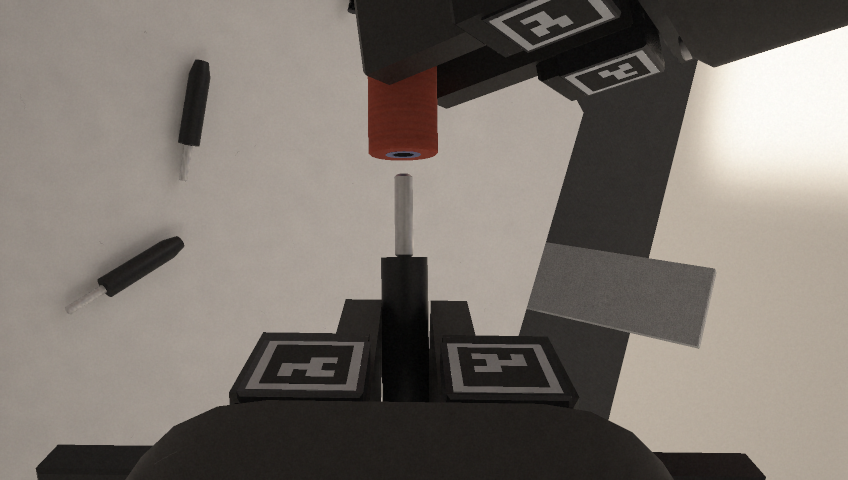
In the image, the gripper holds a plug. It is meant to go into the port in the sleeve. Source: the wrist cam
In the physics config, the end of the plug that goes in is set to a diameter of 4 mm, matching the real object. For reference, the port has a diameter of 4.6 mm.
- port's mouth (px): x=403, y=154
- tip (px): x=403, y=174
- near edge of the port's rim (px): x=403, y=152
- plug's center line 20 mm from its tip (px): x=404, y=266
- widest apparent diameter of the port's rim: 21 px
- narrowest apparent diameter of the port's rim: 4 px
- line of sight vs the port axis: 79.1°
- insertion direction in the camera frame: [-0.01, -1.00, 0.05]
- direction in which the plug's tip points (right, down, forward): [-0.01, -1.00, 0.06]
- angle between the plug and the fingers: 71.6°
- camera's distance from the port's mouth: 12.9 cm
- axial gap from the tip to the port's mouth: 4.1 mm
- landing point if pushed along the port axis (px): x=403, y=156

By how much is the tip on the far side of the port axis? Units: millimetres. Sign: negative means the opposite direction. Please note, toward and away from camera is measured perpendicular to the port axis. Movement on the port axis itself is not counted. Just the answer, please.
1.5
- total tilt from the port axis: 0.1°
